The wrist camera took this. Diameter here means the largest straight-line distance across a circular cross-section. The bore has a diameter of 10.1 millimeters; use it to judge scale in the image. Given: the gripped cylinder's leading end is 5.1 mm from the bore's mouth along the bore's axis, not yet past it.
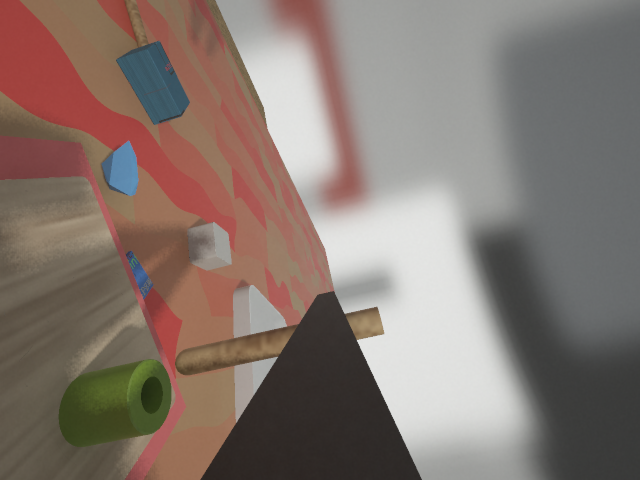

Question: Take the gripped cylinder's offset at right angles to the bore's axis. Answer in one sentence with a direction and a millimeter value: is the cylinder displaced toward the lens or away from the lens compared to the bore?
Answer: It is displaced 5.6 mm away from the lens.
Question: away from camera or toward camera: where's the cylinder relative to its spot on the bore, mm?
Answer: away from camera, 5.6 mm
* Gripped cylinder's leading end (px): (177, 364)
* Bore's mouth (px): (152, 394)
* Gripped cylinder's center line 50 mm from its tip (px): (332, 330)
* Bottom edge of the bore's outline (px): (153, 413)
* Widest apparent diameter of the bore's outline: 37 px
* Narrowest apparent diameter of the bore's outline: 22 px
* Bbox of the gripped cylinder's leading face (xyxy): [173, 358, 180, 370]
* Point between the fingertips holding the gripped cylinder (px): (334, 321)
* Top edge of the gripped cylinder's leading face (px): (176, 358)
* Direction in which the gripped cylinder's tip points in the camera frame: [-0.96, 0.24, 0.11]
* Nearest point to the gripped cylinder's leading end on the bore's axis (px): (168, 391)
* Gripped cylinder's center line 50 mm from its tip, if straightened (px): (332, 330)
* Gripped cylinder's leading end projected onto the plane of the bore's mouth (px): (162, 367)
